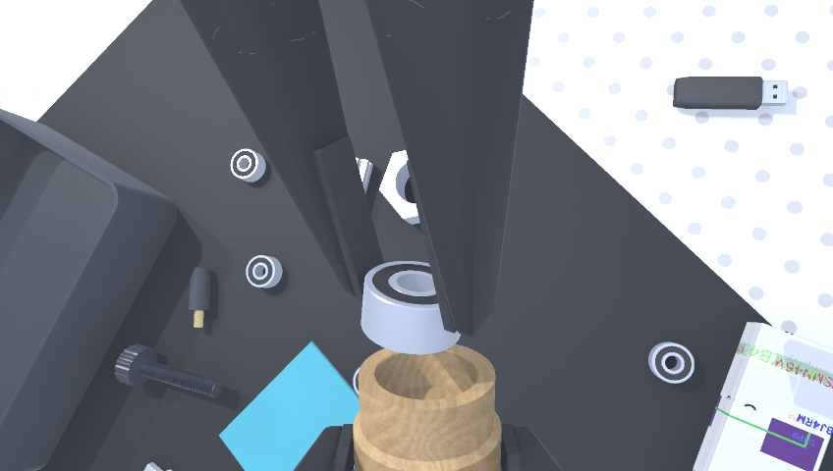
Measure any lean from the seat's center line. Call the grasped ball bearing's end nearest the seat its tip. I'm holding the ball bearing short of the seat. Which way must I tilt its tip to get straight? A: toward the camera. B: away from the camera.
A
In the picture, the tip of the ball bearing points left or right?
left
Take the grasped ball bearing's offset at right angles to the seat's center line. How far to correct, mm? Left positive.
-2.9 mm
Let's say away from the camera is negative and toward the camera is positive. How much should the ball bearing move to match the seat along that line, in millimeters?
+0.8 mm
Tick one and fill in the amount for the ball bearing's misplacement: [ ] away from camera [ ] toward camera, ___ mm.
Away from camera, 0.8 mm
